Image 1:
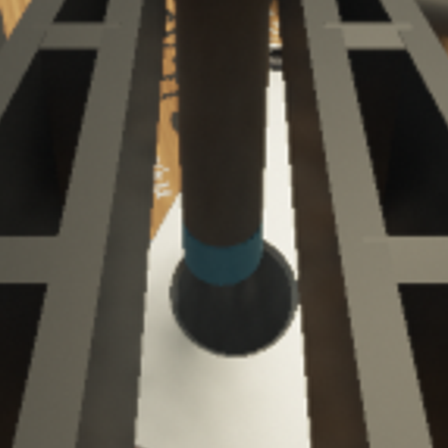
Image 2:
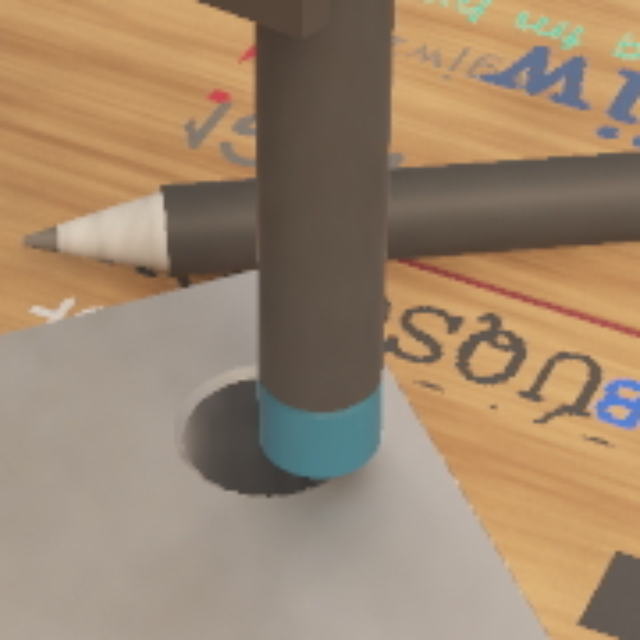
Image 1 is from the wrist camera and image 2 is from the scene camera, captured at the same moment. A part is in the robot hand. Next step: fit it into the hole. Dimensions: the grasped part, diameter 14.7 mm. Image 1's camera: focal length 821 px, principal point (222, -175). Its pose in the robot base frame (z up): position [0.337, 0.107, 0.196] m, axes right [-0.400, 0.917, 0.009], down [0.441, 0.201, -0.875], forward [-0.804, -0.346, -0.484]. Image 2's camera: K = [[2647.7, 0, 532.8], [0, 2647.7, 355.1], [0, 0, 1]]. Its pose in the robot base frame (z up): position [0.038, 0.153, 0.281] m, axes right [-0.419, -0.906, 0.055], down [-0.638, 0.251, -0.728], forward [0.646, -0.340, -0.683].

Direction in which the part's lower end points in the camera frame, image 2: [-0.06, 0.73, 0.68]
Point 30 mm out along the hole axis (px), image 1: (237, 179)
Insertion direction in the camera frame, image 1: [-0.01, 0.87, 0.48]
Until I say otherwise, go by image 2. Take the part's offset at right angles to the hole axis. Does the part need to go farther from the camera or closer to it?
Farther from the camera, by 3.4 mm.
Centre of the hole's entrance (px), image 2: (268, 429)
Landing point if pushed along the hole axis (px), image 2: (320, 448)
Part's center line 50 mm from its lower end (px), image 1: (222, 50)
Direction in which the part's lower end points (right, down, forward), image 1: [0.00, 0.88, 0.48]
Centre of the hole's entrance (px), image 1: (234, 290)
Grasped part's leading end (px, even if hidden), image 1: (222, 250)
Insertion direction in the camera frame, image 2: [-0.05, 0.73, 0.68]
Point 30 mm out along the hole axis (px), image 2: (264, 243)
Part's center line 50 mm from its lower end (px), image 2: (323, 112)
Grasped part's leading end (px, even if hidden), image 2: (320, 440)
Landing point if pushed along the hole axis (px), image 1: (222, 254)
